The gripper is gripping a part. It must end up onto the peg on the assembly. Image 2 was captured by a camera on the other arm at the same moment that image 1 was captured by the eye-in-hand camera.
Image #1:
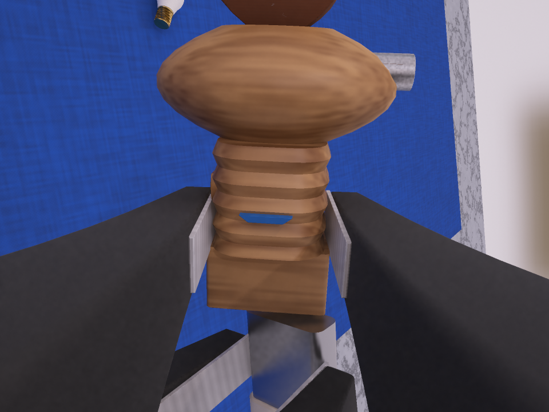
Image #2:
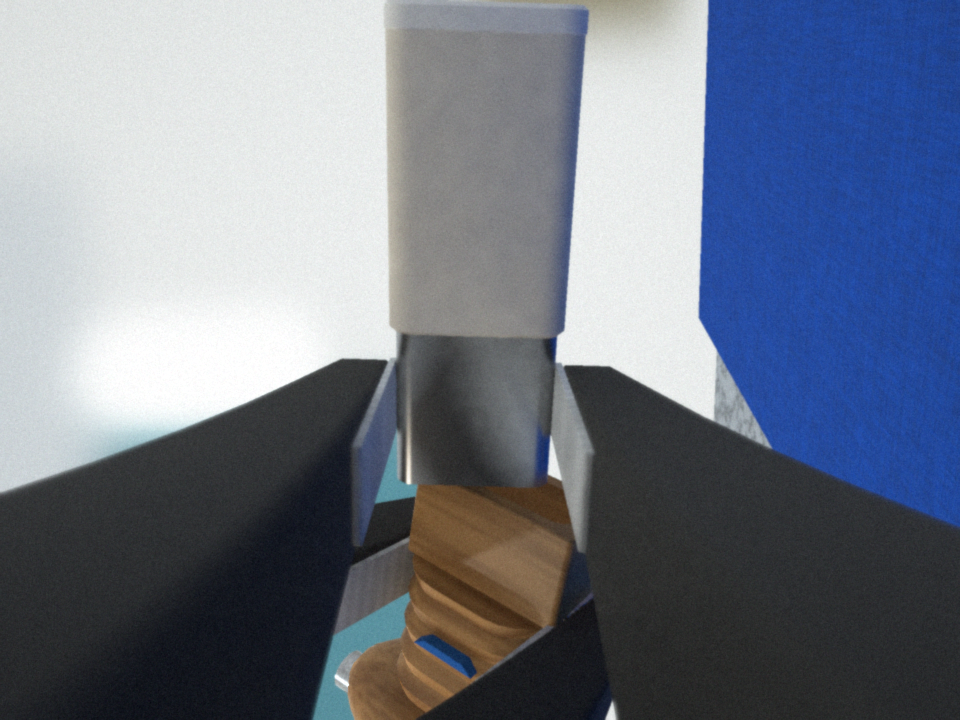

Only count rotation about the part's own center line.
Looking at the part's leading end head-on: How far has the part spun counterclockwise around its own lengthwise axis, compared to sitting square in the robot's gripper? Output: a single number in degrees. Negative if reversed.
5
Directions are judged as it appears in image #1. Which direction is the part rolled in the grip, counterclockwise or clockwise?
Clockwise
